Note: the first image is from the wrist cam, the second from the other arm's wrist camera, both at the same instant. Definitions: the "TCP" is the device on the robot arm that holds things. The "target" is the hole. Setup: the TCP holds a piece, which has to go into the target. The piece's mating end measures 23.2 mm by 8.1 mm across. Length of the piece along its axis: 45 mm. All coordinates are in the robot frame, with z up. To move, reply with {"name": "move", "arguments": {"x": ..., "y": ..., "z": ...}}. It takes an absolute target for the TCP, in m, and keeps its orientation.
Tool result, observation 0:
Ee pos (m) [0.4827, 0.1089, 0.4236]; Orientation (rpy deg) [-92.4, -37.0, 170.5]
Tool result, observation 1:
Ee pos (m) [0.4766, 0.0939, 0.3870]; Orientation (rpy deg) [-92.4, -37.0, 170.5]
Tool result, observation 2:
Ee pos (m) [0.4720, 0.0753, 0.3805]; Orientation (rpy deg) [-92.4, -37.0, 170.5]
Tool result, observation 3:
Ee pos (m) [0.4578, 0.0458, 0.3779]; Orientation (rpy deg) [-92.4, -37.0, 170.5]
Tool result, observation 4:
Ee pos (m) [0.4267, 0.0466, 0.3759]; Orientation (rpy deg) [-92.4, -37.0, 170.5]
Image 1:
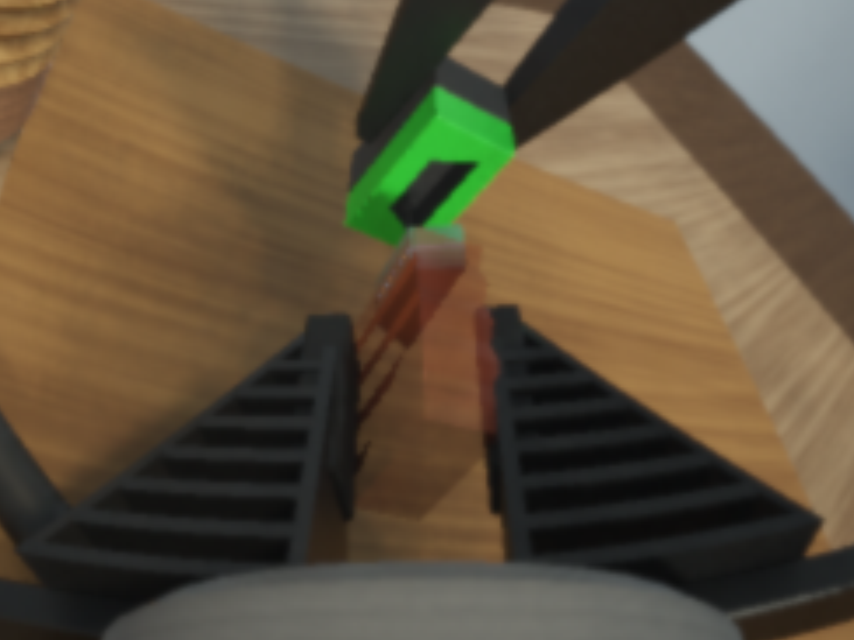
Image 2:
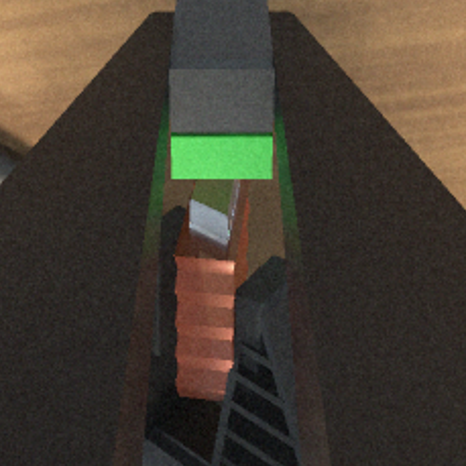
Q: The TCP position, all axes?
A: [0.4267, 0.0466, 0.3759]
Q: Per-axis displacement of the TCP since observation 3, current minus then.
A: [-0.0311, 0.0008, -0.0020]
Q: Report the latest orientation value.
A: [-92.4, -37.0, 170.5]
